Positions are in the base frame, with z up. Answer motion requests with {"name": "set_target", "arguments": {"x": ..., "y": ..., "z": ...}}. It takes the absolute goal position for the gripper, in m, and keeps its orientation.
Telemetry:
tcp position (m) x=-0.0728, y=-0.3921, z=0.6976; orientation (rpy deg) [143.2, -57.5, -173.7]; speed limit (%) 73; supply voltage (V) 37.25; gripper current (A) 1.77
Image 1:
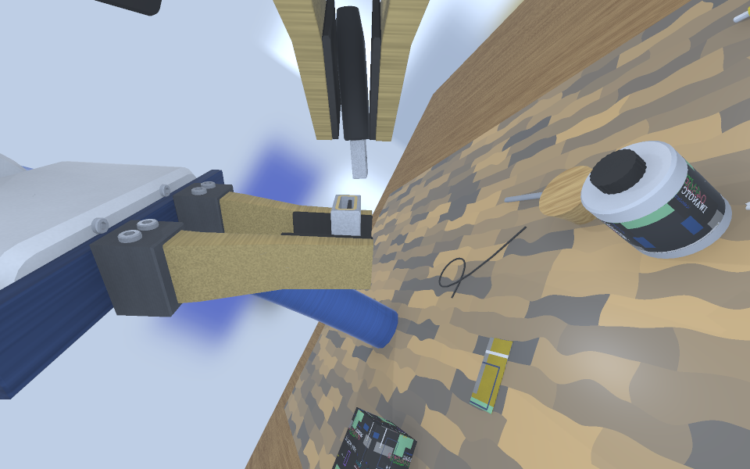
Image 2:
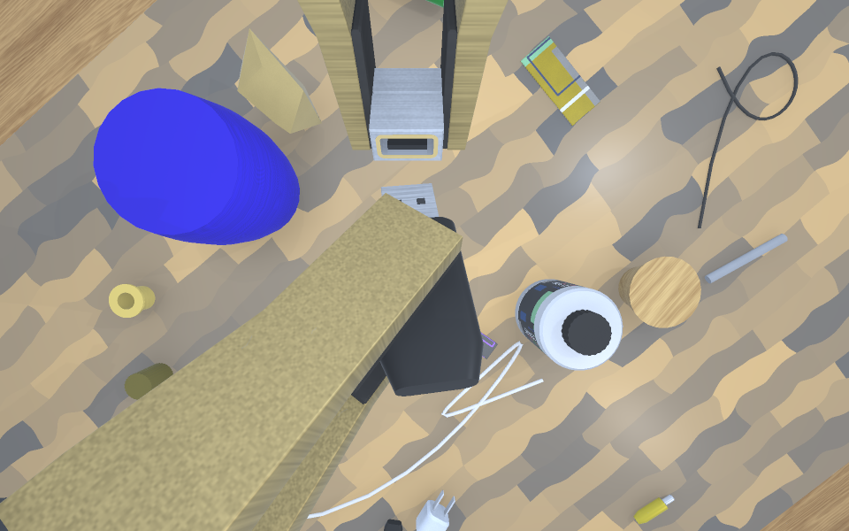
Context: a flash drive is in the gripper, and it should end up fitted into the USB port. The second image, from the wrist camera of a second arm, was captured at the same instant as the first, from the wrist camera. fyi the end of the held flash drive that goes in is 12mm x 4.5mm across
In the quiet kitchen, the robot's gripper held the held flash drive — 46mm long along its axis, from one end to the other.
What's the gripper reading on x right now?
-0.0728 m
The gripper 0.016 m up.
{"name": "set_target", "arguments": {"x": -0.0728, "y": -0.3921, "z": 0.7136}}
